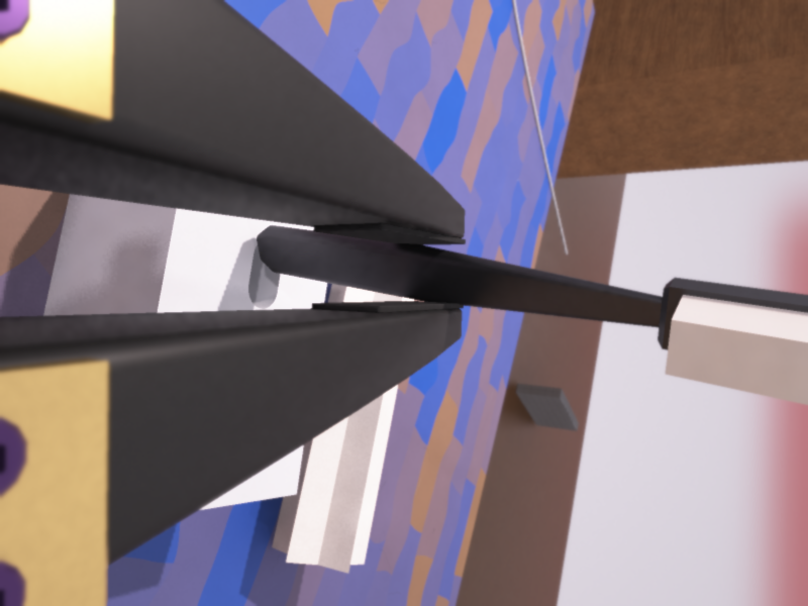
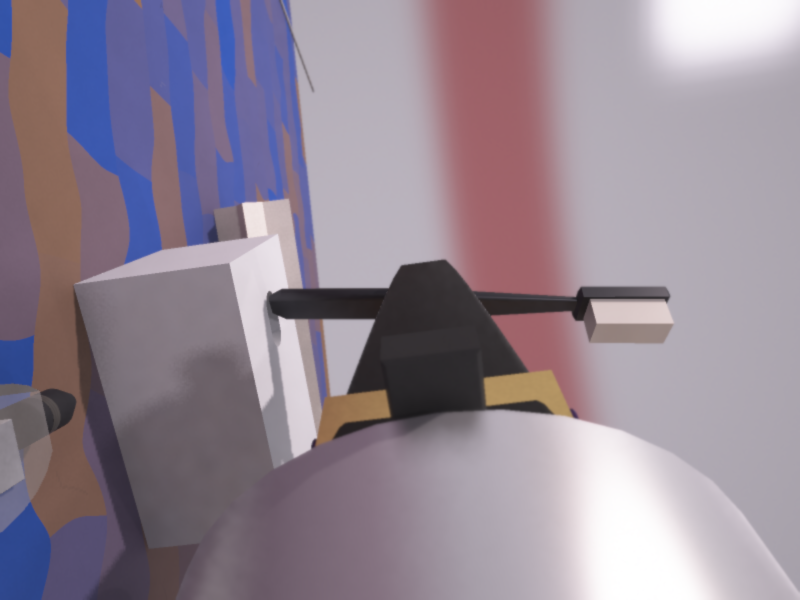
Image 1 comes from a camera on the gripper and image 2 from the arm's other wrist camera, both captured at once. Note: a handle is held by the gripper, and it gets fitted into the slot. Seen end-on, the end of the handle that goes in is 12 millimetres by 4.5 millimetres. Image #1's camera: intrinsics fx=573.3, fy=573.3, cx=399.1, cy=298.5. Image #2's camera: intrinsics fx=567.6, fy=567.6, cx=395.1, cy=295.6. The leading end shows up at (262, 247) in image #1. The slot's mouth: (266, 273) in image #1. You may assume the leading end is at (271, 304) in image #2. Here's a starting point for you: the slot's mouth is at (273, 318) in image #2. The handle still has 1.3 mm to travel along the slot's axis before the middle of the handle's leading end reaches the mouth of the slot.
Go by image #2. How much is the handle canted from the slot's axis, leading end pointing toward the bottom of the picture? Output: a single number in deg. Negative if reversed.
-7
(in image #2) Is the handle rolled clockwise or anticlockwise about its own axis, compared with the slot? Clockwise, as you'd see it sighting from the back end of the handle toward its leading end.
anticlockwise
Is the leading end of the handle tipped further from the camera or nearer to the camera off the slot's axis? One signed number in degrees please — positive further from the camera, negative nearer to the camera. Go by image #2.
-1
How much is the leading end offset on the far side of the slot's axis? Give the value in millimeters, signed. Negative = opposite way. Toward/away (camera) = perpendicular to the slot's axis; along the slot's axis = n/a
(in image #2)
-5.2
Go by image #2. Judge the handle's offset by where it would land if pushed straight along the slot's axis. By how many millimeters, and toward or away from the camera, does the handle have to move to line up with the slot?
5.2 mm away from the camera.
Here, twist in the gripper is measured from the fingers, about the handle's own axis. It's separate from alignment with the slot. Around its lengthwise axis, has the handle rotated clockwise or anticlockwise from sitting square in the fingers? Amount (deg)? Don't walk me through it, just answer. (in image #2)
23° anticlockwise
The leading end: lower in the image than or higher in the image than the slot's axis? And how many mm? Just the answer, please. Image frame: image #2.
4.5 mm higher
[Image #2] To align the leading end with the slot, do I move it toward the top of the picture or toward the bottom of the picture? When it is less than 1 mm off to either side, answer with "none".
down
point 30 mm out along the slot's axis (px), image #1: (366, 275)
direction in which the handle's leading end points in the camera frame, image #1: [-0.83, -0.16, 0.53]
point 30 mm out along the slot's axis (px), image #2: (369, 306)
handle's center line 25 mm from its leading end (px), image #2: (354, 304)
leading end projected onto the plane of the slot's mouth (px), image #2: (267, 304)
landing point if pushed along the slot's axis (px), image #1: (258, 247)
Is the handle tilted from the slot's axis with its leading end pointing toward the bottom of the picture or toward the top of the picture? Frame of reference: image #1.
up
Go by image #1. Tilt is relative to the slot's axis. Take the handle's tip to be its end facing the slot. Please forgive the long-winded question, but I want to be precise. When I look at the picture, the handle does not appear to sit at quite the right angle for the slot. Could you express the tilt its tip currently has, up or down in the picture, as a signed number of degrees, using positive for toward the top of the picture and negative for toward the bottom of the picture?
+7°
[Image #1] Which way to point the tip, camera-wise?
Toward the camera.
